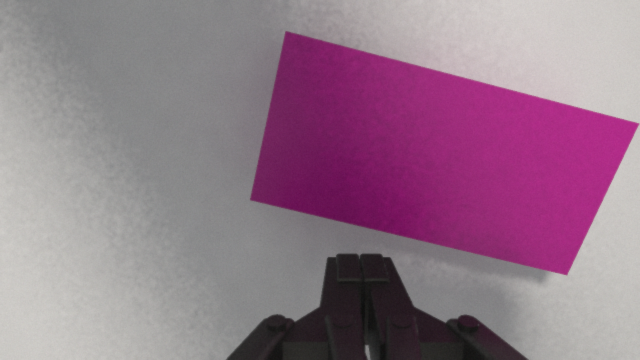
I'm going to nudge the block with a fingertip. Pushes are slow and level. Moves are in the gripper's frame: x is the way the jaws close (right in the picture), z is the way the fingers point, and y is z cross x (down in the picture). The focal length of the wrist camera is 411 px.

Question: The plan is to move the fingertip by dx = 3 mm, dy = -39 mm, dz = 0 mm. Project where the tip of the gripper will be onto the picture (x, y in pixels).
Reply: [369, 167]

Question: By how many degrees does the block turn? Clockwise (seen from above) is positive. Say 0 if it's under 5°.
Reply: 25

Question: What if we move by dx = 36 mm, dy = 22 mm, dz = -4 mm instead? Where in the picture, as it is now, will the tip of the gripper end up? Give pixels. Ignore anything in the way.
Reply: [467, 350]
